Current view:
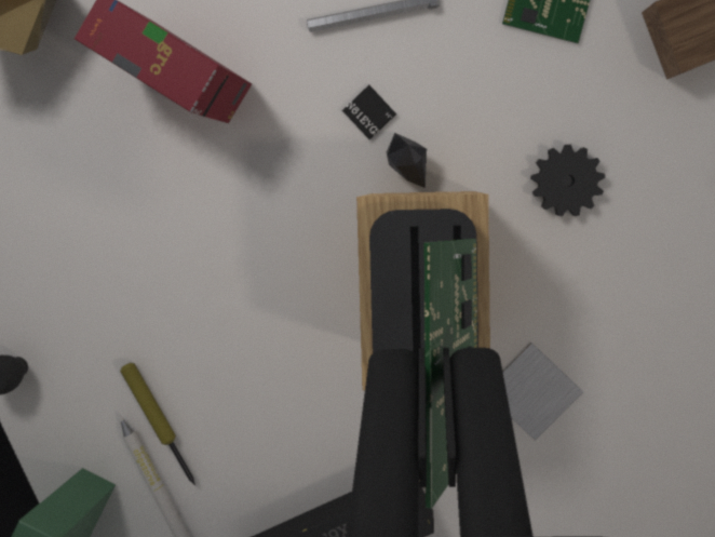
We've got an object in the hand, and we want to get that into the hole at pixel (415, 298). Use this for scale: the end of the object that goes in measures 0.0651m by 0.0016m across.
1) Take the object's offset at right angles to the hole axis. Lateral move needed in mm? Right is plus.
-20.5 mm

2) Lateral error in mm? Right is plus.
20.5 mm

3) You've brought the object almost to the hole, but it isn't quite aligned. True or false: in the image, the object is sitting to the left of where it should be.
False

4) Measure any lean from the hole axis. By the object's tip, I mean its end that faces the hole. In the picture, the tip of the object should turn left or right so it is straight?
left

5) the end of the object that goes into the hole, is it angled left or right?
right

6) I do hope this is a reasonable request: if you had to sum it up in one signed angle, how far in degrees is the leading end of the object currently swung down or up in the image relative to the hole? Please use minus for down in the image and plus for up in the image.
-4°

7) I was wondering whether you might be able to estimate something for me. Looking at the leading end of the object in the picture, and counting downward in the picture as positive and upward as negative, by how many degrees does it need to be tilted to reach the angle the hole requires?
-4°

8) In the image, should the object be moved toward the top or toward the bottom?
Bottom

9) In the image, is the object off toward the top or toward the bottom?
Top

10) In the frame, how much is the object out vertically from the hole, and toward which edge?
3.8 mm, toward the top edge
